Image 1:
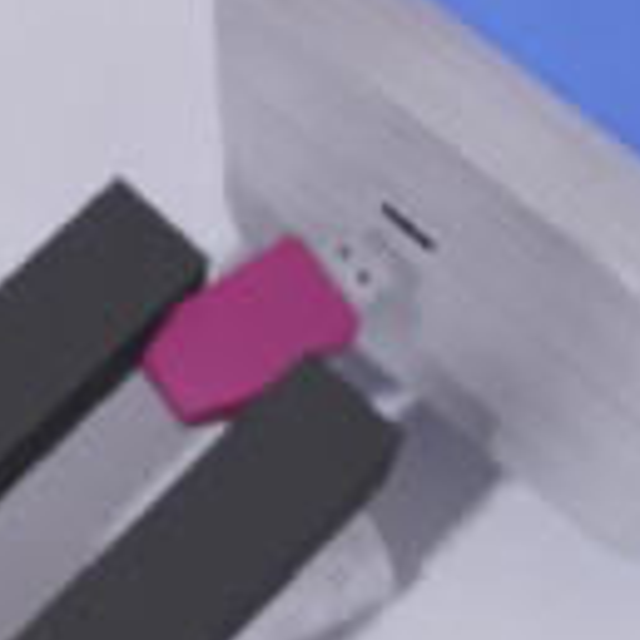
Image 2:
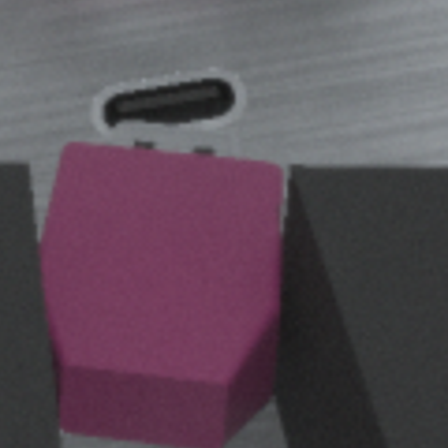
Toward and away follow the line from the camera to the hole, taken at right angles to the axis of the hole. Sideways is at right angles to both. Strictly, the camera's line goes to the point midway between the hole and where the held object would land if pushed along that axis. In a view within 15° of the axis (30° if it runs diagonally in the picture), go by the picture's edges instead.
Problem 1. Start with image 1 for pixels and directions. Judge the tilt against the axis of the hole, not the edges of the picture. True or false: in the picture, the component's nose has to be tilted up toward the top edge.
True

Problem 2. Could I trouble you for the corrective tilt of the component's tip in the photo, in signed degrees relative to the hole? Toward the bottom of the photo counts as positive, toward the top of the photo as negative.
-7°

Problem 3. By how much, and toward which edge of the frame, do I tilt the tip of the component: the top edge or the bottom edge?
7° toward the top edge

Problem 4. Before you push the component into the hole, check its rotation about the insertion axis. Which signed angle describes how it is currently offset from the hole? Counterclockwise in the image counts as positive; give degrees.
-13°

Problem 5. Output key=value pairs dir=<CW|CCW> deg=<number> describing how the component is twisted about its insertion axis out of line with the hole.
dir=CW deg=13

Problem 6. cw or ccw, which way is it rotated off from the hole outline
cw
